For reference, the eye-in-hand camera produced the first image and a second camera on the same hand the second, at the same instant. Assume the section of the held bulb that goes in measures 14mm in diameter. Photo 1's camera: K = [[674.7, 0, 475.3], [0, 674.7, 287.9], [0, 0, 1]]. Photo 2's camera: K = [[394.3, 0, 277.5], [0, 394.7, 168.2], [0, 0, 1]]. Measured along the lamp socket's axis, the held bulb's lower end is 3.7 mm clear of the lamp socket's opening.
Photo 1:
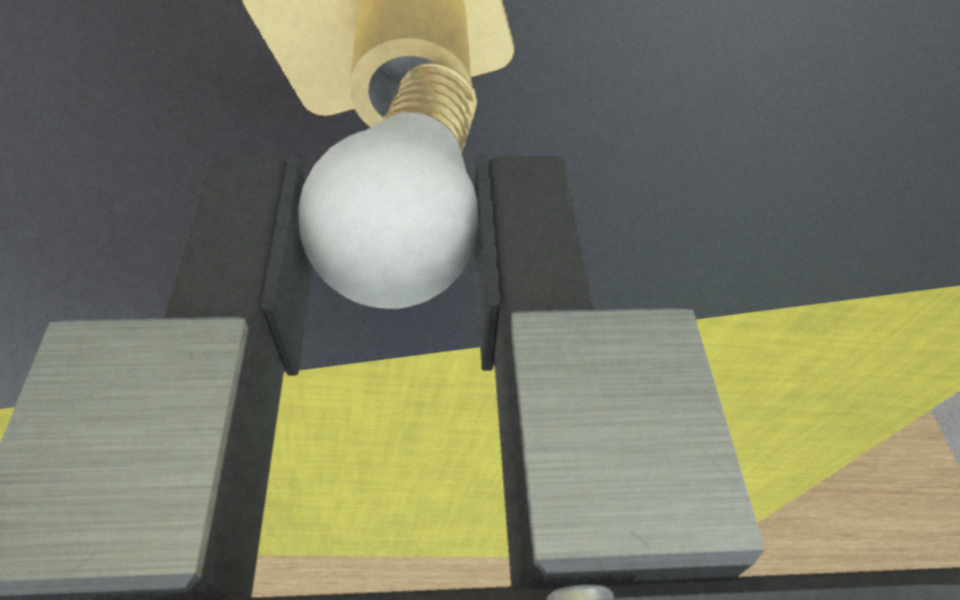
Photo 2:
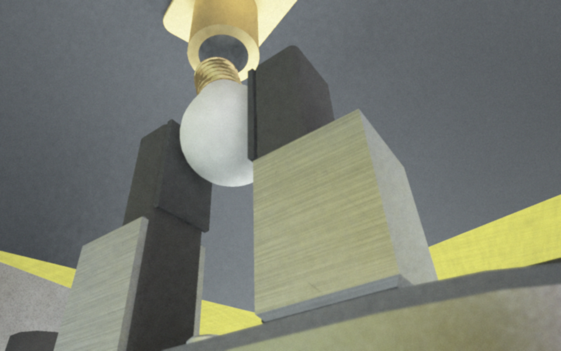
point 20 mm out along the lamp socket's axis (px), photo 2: [221, 101]
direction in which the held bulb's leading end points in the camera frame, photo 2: [-0.25, -0.67, 0.70]
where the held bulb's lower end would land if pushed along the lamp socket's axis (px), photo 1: [438, 83]
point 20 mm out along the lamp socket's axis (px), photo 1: [410, 169]

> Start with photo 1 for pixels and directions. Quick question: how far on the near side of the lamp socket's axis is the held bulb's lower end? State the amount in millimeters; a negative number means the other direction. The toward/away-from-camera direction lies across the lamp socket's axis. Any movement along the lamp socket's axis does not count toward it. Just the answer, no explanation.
2

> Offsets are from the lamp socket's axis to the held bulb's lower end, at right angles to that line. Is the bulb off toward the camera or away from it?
toward
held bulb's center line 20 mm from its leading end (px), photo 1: [408, 173]
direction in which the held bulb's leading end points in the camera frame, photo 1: [0.21, -0.77, 0.60]
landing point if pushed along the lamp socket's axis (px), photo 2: [216, 68]

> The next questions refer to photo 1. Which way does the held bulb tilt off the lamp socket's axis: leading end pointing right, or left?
right

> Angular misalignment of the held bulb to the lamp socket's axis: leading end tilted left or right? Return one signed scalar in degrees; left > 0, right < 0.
-14.6
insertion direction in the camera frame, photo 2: [-0.05, -0.79, 0.61]
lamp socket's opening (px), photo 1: [411, 93]

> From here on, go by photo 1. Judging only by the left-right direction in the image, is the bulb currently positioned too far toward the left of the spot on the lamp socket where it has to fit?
No

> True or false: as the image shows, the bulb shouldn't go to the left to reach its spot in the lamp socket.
False
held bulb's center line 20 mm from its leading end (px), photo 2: [226, 113]
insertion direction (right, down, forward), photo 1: [-0.05, -0.79, 0.61]
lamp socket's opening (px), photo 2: [223, 56]
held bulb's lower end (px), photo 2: [215, 76]
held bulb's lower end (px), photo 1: [439, 96]

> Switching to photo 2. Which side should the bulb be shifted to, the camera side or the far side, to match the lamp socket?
The camera side, 5 mm.

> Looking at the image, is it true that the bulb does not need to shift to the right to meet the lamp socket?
No
